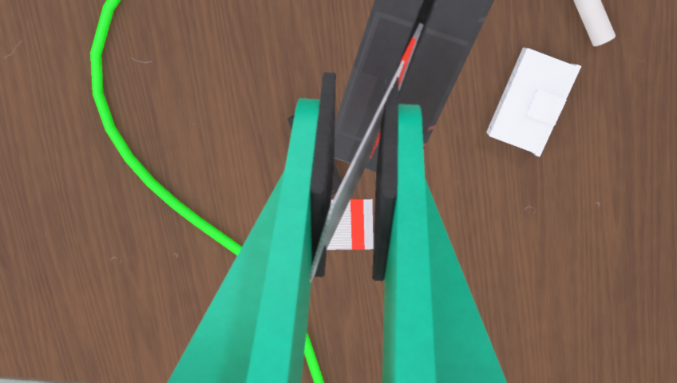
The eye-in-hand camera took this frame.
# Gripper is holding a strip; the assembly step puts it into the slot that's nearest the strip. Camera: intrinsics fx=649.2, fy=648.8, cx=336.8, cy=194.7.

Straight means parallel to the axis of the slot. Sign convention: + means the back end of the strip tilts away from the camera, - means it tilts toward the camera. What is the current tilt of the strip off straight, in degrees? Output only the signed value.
+7.8

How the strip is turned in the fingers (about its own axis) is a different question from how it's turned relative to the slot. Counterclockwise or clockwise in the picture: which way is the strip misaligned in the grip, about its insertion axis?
clockwise

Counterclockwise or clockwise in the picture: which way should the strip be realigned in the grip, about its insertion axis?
counterclockwise

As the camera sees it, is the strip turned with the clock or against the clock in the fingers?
with

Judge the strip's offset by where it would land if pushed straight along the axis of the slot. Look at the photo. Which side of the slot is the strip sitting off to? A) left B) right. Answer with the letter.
A

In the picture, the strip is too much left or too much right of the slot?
Too much left

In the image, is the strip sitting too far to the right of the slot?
No

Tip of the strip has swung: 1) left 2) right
2

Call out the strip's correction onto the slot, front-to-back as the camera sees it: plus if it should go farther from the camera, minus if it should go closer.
-6.4 mm

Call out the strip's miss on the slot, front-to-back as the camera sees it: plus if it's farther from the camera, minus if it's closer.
+6.4 mm

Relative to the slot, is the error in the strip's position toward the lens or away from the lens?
Away from the lens
